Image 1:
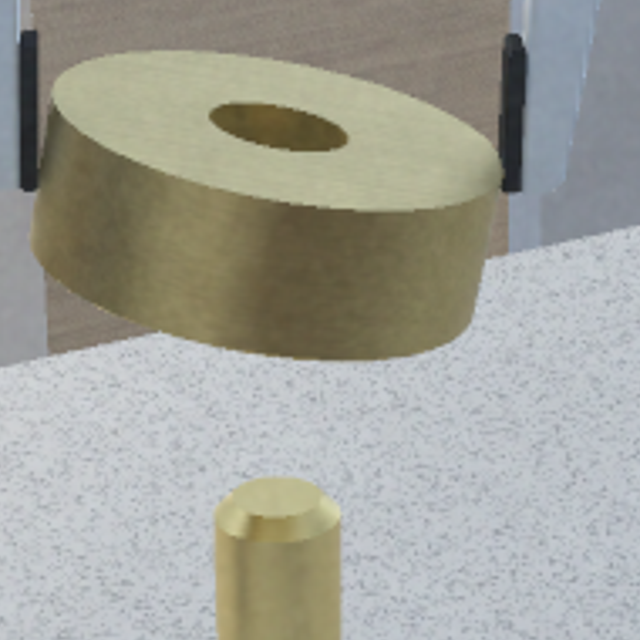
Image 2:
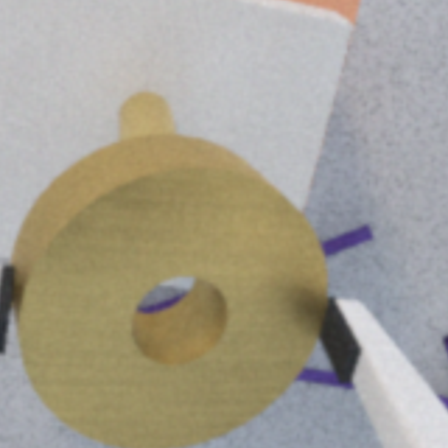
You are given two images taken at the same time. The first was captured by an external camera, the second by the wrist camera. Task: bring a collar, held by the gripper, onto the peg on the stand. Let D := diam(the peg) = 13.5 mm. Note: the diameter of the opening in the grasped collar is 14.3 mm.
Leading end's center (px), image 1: [252, 273]
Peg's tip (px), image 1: [276, 496]
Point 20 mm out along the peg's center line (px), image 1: [273, 322]
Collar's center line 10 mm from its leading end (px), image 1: [268, 181]
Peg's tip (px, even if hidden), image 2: [158, 207]
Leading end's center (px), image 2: [153, 273]
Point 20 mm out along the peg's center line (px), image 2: [164, 255]
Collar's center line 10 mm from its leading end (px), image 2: [169, 302]
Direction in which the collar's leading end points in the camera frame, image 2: [-0.11, -0.38, 0.92]
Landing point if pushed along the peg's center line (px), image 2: [147, 208]
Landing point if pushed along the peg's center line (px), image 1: [257, 498]

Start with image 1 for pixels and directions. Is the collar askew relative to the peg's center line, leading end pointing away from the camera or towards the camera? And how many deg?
4° towards

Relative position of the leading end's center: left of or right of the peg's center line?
Left

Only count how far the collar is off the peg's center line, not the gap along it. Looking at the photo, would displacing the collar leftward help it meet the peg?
No

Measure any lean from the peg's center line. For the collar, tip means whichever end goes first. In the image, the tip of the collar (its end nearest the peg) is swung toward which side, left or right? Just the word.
left

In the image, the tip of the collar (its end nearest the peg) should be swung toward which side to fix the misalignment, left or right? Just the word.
right
